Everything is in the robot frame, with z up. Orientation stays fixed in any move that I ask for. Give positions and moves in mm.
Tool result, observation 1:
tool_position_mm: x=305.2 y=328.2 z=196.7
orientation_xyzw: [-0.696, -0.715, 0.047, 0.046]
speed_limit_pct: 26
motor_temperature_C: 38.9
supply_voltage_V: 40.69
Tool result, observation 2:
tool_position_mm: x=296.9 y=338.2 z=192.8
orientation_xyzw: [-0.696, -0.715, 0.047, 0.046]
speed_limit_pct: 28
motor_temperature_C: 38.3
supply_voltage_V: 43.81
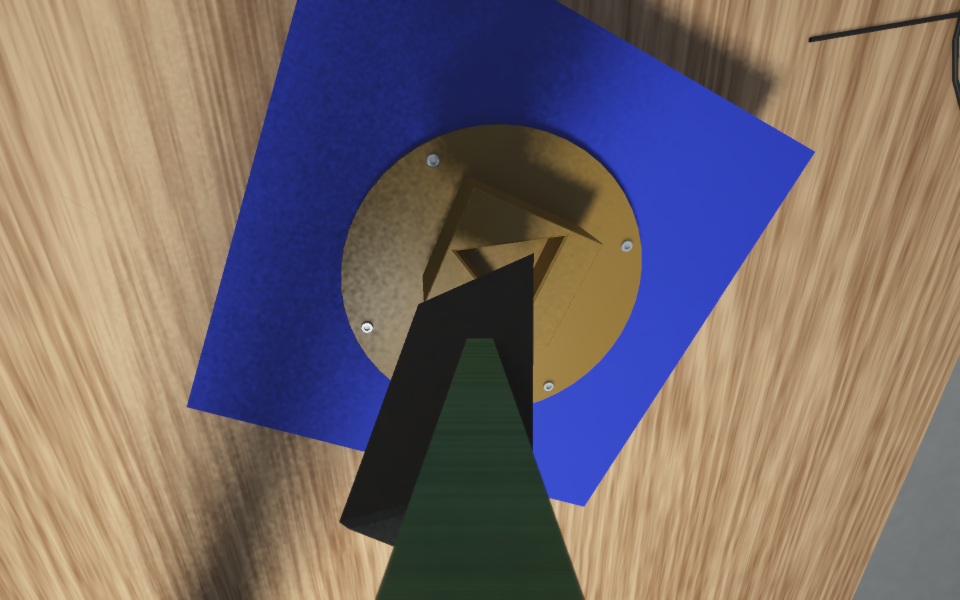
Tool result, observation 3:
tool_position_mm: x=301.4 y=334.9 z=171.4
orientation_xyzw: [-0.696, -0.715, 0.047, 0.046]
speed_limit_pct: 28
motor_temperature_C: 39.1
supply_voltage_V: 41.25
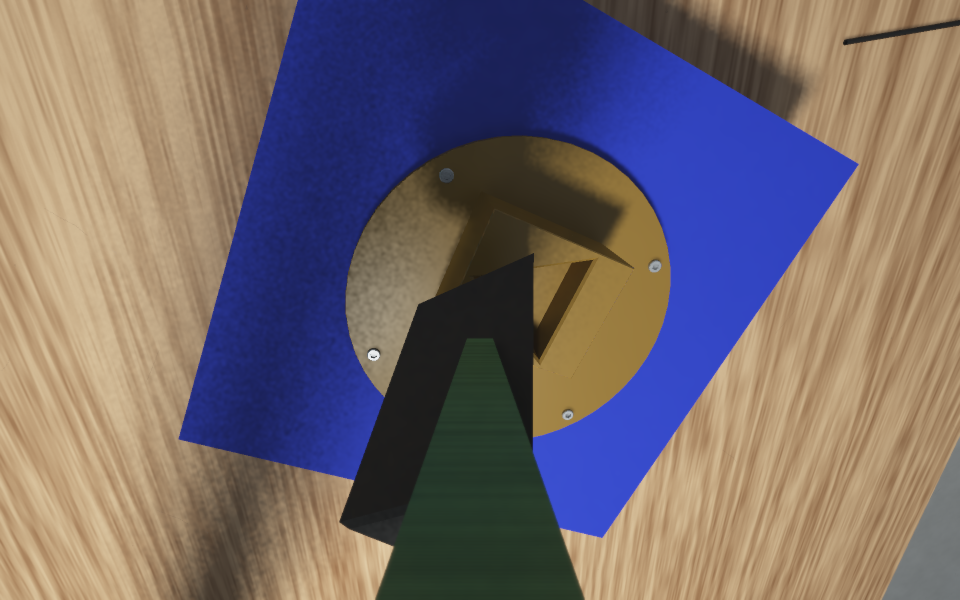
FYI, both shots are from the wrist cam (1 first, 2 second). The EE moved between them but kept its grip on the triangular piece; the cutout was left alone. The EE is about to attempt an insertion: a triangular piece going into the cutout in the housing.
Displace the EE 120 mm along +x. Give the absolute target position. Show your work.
Now at x=301.4 y=334.9 z=171.4
Move by x=120.0 y=0.0 z=0.0
x: 301.4 + 120.0 = 421.4
y: 334.9 + 0.0 = 334.9
z: 171.4 + 0.0 = 171.4
Final answer: x=421.4 y=334.9 z=171.4

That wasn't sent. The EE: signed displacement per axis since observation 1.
x=-3.8 y=6.7 z=-25.3

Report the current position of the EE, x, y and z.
x=301.4 y=334.9 z=171.4
